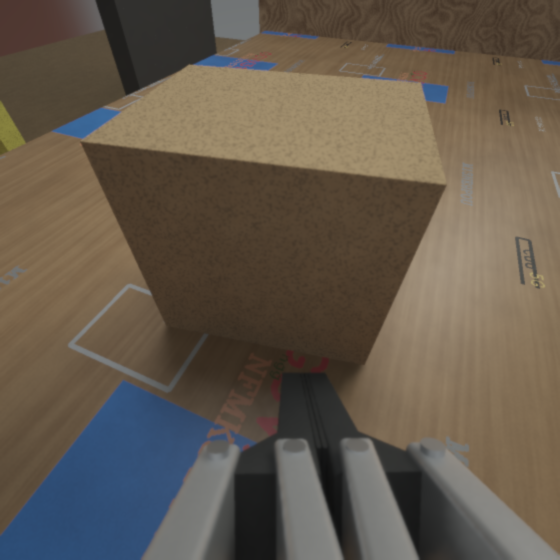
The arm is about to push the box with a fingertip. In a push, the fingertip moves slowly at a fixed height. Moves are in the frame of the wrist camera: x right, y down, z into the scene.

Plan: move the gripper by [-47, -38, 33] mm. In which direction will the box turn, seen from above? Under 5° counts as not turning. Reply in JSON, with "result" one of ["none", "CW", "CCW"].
{"result": "CW"}

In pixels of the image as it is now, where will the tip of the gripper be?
[194, 288]

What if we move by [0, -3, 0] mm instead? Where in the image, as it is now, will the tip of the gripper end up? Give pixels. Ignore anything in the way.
[303, 391]

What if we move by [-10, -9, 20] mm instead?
[276, 359]

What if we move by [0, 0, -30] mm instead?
[312, 442]
